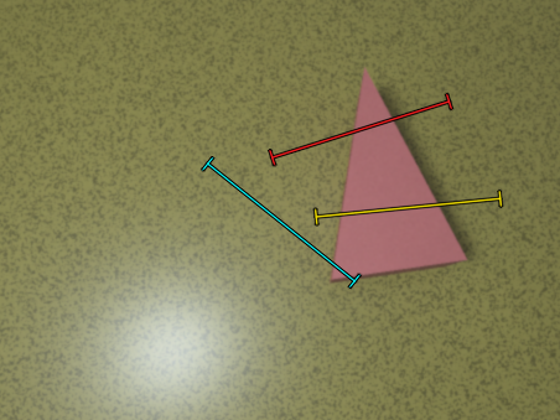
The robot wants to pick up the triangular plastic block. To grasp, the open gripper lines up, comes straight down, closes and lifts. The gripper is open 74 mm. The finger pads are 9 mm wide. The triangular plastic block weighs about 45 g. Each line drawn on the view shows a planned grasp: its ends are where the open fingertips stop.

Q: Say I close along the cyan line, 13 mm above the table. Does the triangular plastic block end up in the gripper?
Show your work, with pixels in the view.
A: Open fingertips: (207, 163) and (354, 281)
Way in: a finger hits the triangular plastic block at (368, 272).
Answer: No.
